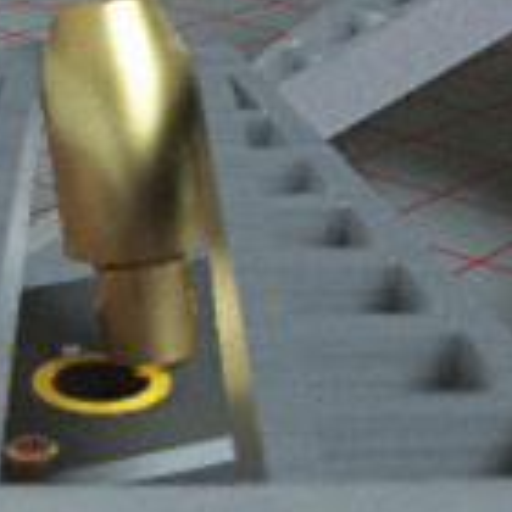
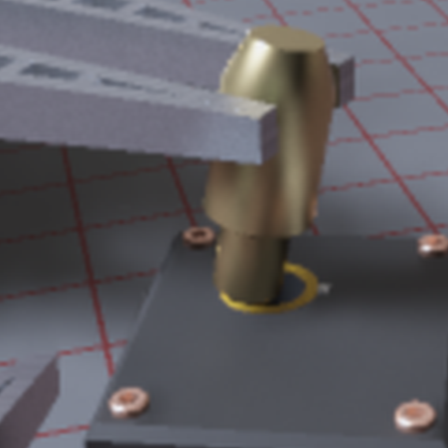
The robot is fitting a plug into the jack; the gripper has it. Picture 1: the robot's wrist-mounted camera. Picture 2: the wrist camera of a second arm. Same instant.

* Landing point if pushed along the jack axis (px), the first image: [154, 382]
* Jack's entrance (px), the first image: [101, 381]

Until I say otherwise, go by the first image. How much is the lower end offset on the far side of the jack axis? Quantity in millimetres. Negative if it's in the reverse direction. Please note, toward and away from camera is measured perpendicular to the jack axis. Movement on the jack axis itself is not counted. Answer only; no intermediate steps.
-0.2

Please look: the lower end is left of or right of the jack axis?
Right

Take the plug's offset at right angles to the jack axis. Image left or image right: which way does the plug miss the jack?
Image right
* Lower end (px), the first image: [154, 365]

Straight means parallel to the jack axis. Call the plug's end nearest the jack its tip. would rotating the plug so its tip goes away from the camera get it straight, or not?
yes

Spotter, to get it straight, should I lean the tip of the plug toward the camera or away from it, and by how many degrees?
Away from the camera, 9°
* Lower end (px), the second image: [246, 293]
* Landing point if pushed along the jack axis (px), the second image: [246, 305]
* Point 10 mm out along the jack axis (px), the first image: [100, 299]
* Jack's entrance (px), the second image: [269, 287]
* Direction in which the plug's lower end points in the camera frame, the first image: [0.13, 0.98, 0.11]
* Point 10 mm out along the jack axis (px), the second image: [265, 231]
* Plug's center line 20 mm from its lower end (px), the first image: [130, 191]

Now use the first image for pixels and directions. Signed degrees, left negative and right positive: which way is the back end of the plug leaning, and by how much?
-8°

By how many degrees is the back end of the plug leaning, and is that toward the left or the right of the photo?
8°, toward the left.
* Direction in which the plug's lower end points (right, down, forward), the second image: [-0.16, 0.84, 0.52]
